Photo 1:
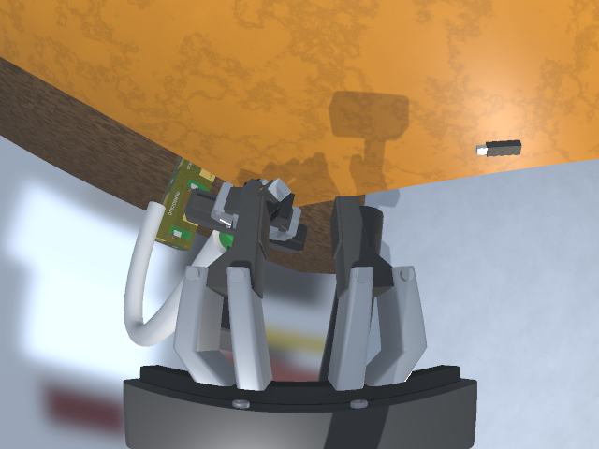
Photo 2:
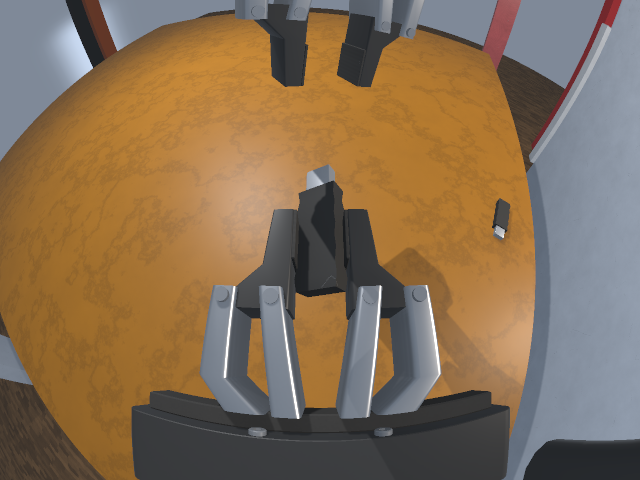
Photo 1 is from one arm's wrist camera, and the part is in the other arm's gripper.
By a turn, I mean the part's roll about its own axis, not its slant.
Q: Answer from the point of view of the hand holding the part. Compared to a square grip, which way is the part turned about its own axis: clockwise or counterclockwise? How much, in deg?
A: Counterclockwise, 30°
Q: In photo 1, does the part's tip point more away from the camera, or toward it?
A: Toward
